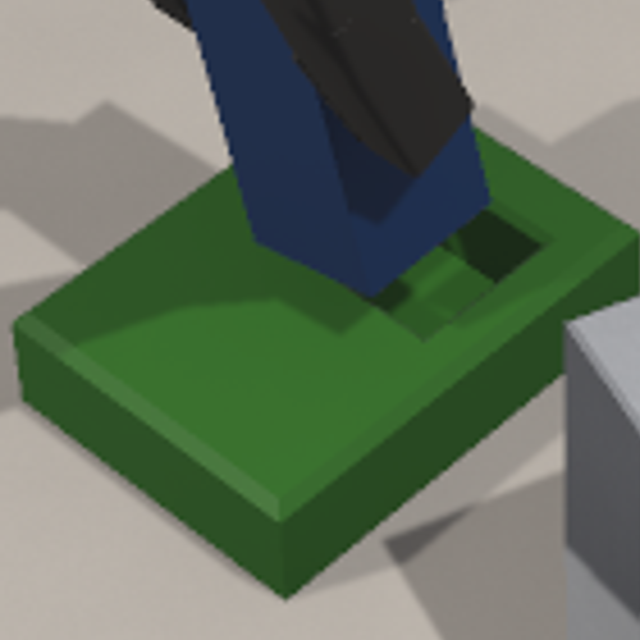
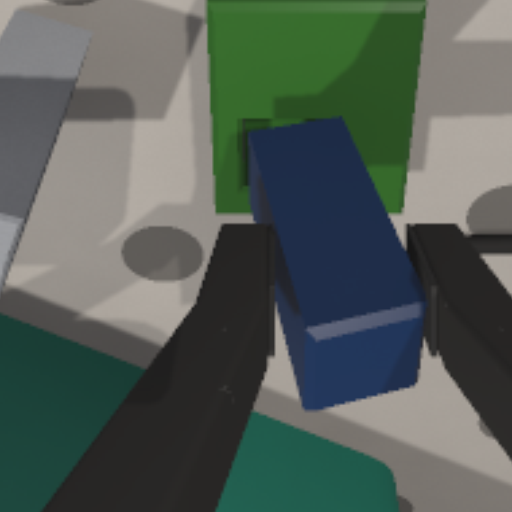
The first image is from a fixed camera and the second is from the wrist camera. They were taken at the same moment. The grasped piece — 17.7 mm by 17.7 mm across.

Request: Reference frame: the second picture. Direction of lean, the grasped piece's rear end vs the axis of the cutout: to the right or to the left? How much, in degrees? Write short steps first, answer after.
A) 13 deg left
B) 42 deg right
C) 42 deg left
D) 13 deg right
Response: Tip at (293, 156)
30 mm back along its center line: (344, 299)
If it were straight, that would be at (299, 306)
The difference has a component of 45.0 px to the right
At about 6.6 px/mm, that's 45.0 / 6.6 = 6.8 mm
Its rear end leans asin(6.8 / 30) = 13° that way, so its tip points to the left
Final answer: D
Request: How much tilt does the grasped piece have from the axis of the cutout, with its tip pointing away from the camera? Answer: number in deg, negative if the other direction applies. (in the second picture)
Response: 1
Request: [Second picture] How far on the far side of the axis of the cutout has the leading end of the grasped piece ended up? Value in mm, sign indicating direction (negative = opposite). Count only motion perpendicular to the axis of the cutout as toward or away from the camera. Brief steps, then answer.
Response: The second picture: tip at (293, 156), cutout at (288, 156)
The first picture: tip at (375, 231), cutout at (422, 243)
Let g be the gap along the axis, d the offset away from the second picture's camera, and s the offset to the right in the second picture
s ≈ 1.1 mm
In the second picture it looks -0.1 mm out along the axis: 0.71 g + 0.7 d = -0.1
In the first picture it looks -4.8 mm across the axis (right is positive): 0.68 d - 0.73 s = -4.8
Solving: g = 5.7 mm, d = -5.9 mm
Final answer: -5.9
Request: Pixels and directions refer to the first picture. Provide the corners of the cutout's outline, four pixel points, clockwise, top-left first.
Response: (301, 247), (420, 158), (543, 239), (424, 332)
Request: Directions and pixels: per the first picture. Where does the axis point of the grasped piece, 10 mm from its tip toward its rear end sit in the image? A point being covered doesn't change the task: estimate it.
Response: (354, 154)
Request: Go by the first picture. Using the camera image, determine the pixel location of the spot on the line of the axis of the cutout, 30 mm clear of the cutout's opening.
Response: (414, 32)
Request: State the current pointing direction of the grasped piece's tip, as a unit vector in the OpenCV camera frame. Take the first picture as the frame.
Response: [0.19, 0.84, 0.50]
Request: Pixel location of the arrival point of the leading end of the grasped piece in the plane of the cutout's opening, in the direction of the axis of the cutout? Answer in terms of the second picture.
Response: (292, 134)
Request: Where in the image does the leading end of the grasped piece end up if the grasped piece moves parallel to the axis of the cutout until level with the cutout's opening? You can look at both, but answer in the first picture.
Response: (377, 269)
